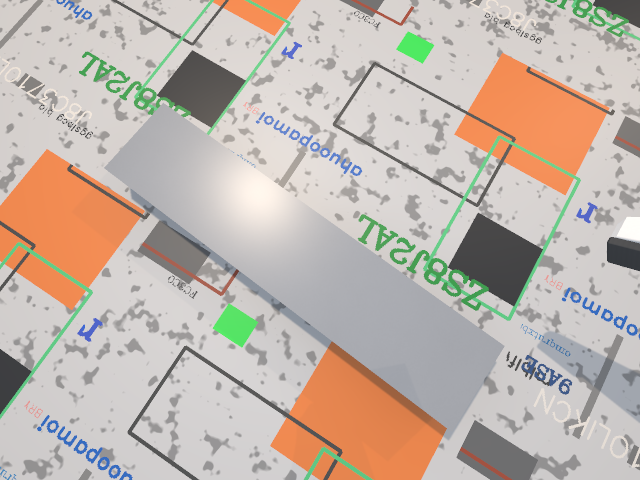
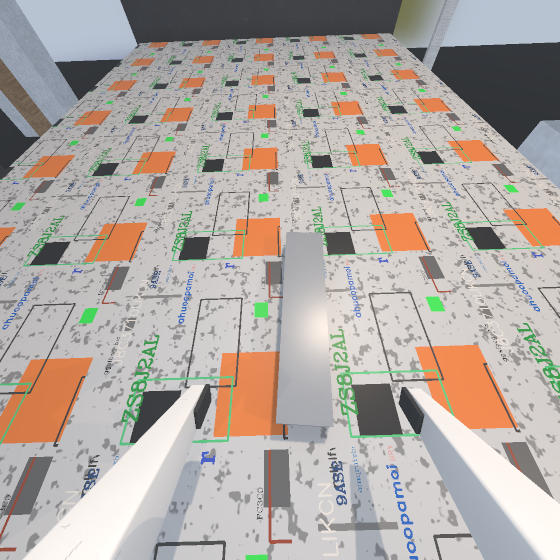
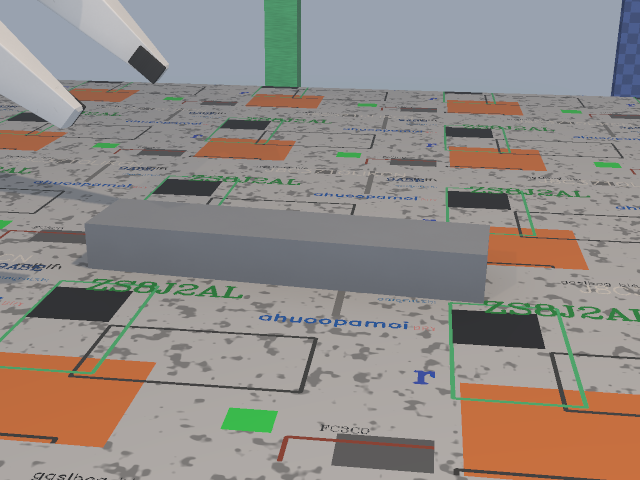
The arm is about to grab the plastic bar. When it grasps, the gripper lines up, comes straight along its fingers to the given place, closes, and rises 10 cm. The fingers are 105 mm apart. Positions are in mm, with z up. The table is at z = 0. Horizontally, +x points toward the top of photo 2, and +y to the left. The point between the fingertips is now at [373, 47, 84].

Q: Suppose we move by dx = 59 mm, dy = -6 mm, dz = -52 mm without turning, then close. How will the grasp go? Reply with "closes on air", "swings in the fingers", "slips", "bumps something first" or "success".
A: closes on air

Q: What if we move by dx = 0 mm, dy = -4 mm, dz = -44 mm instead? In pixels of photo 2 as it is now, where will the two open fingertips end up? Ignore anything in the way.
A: [232, 400] and [379, 402]

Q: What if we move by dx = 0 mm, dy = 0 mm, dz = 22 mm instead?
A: [198, 385] and [418, 389]

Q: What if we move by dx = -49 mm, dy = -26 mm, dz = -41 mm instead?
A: [259, 491] and [438, 496]

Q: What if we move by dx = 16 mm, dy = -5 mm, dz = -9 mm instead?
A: [226, 366] and [395, 368]

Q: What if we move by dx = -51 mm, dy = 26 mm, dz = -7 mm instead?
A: [142, 512] and [366, 519]

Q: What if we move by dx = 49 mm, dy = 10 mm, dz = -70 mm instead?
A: [229, 344] and [343, 345]

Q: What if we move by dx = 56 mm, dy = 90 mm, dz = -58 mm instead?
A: [140, 333] and [255, 334]

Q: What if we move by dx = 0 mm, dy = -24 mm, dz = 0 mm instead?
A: [253, 391] and [444, 395]
